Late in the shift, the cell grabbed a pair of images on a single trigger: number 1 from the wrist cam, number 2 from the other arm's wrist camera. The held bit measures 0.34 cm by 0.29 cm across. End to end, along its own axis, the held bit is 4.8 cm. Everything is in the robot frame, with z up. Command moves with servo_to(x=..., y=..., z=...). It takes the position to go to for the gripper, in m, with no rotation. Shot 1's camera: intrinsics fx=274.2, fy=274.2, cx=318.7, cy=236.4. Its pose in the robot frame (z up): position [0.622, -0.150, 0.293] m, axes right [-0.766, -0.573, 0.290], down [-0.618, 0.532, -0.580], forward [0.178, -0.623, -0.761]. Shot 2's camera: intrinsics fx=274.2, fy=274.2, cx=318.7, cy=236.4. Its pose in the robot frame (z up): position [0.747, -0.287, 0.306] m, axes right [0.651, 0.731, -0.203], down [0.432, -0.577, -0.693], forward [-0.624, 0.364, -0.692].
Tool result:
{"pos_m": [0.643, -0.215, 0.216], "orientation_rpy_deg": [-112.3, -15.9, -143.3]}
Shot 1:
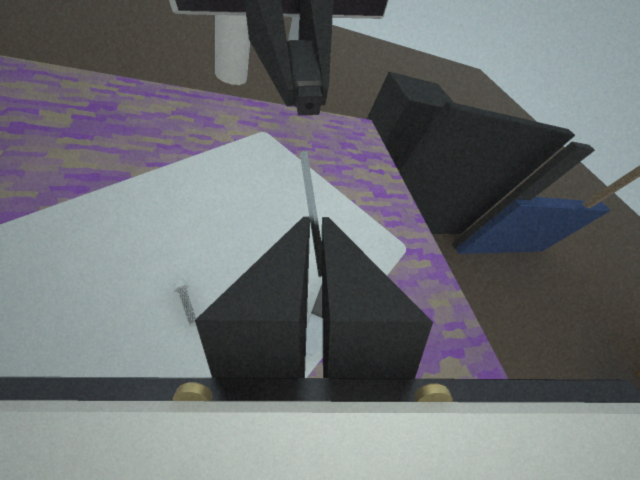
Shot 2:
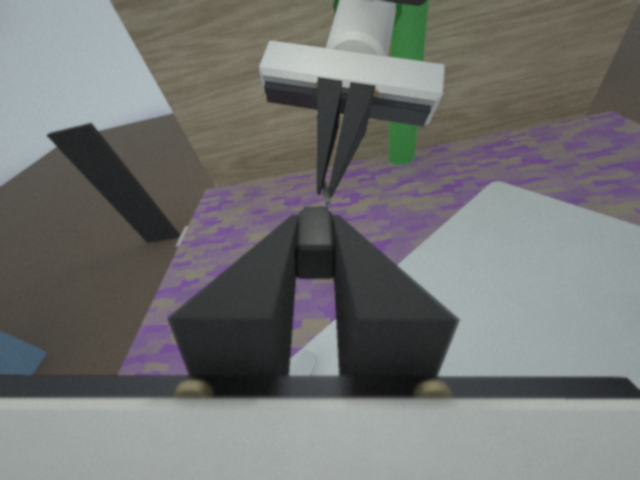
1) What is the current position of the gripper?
[0.643, -0.215, 0.216]
